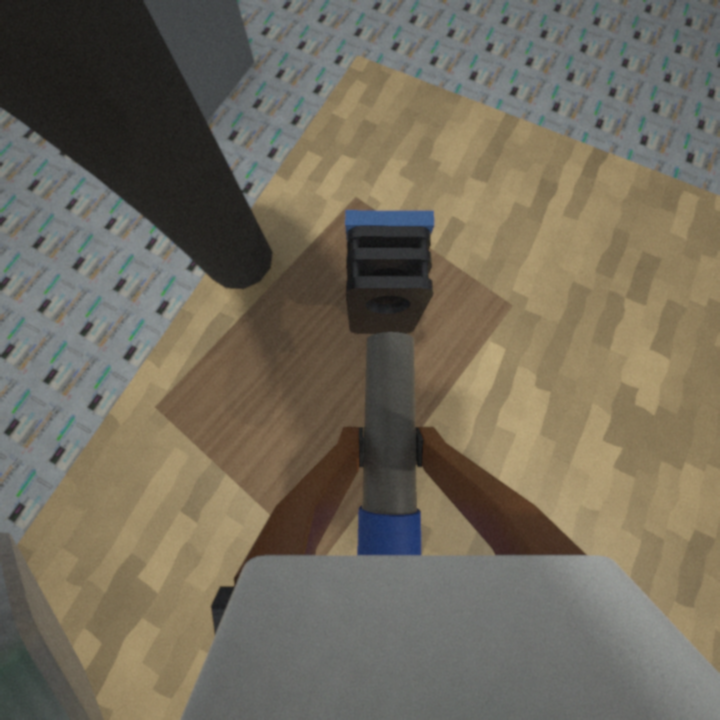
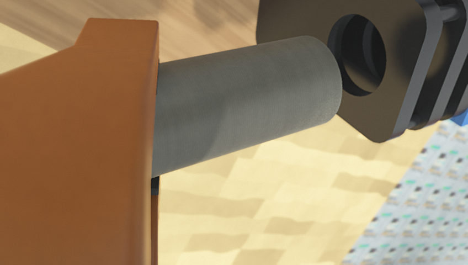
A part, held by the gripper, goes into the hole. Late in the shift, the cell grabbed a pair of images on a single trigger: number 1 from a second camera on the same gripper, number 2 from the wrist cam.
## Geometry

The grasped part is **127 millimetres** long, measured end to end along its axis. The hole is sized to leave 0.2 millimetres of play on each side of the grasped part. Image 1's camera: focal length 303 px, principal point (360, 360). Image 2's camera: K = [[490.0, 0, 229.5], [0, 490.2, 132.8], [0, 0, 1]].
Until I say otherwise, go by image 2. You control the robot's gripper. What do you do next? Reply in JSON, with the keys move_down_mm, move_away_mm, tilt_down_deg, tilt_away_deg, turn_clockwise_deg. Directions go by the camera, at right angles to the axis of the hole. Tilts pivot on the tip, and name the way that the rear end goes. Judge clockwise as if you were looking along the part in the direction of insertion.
{"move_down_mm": -4.5, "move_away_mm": 5.6, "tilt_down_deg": 0, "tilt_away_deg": 2, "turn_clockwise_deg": 0}
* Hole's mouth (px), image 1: (387, 305)
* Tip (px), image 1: (390, 340)
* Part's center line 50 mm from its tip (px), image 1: (389, 427)
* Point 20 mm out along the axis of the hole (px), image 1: (388, 335)
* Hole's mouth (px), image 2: (354, 55)
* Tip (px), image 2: (309, 81)
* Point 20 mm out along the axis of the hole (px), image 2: (308, 66)
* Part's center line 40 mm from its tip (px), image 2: (196, 109)
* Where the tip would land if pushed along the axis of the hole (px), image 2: (369, 66)
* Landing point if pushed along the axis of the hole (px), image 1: (389, 300)
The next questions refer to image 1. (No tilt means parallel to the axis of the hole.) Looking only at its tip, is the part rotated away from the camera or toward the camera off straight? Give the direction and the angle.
Away from the camera, 2°
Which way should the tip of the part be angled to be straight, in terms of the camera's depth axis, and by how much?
Toward the camera, 2°
